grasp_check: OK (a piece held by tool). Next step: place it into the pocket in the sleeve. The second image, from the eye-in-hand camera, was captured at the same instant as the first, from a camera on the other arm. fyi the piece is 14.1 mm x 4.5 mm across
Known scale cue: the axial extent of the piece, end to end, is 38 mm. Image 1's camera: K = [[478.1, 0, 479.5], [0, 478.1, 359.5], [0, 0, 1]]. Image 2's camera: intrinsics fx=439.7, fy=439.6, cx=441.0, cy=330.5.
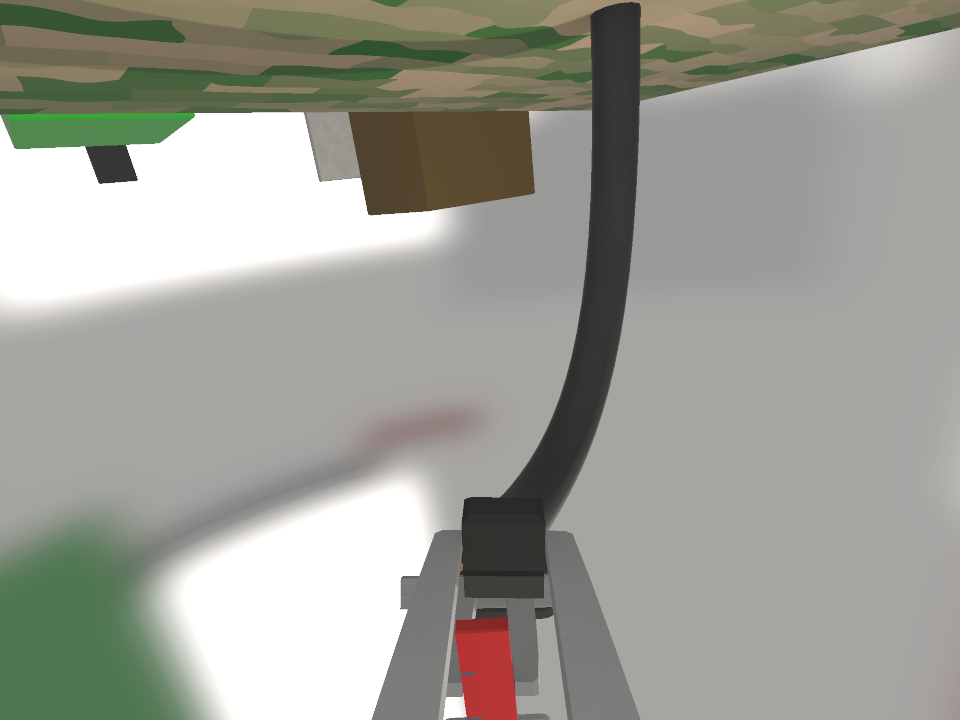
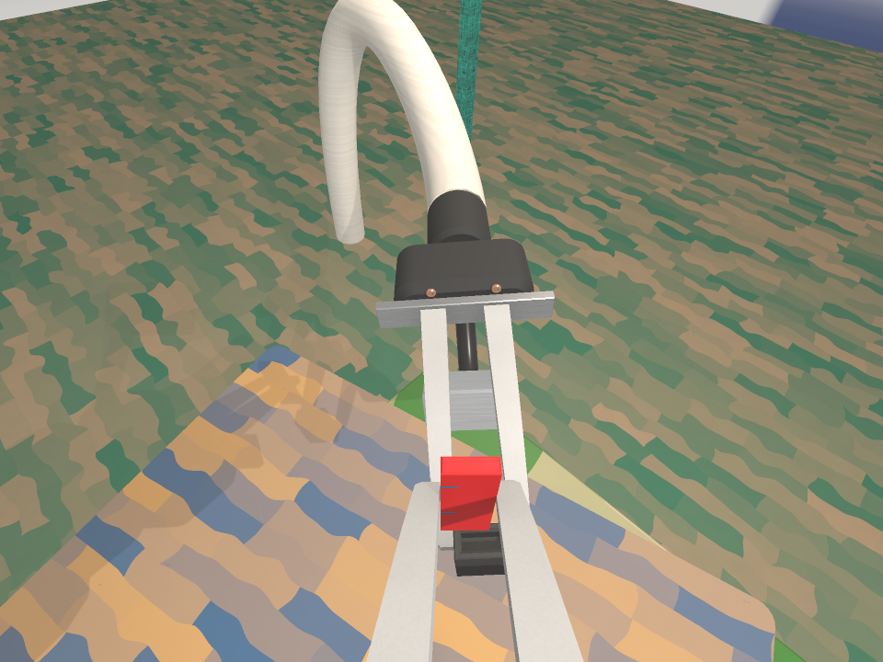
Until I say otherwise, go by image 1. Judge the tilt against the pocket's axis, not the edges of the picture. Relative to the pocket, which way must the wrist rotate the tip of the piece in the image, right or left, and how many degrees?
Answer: Right, 4 degrees

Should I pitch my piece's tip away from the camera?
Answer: No.

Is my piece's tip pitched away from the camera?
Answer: Yes.

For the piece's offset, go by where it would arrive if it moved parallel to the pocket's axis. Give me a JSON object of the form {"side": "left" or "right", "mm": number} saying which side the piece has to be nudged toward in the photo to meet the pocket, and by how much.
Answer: {"side": "right", "mm": 6.1}

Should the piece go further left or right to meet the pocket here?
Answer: right

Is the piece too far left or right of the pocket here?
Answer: left

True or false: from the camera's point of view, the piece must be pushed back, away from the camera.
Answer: True

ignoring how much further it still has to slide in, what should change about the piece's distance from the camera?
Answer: make it farther
